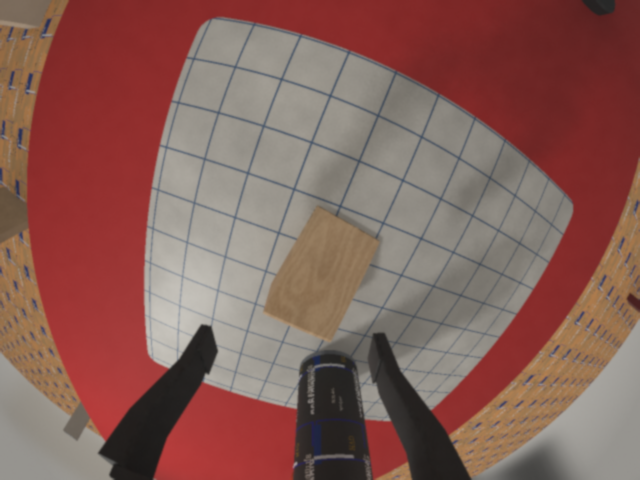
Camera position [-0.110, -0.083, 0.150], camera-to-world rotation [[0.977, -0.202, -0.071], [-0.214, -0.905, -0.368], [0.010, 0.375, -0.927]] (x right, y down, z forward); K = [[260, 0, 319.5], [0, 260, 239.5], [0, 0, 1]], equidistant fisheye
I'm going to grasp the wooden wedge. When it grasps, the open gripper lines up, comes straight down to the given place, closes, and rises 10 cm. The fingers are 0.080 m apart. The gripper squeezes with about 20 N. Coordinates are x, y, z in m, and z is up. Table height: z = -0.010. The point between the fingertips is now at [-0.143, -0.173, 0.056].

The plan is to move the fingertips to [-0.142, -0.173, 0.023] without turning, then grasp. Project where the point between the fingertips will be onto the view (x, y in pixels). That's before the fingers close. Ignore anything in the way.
[297, 306]

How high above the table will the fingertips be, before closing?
0.033 m

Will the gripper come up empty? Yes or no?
Yes

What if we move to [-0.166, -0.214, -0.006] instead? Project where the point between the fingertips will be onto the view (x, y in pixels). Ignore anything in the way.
[284, 329]
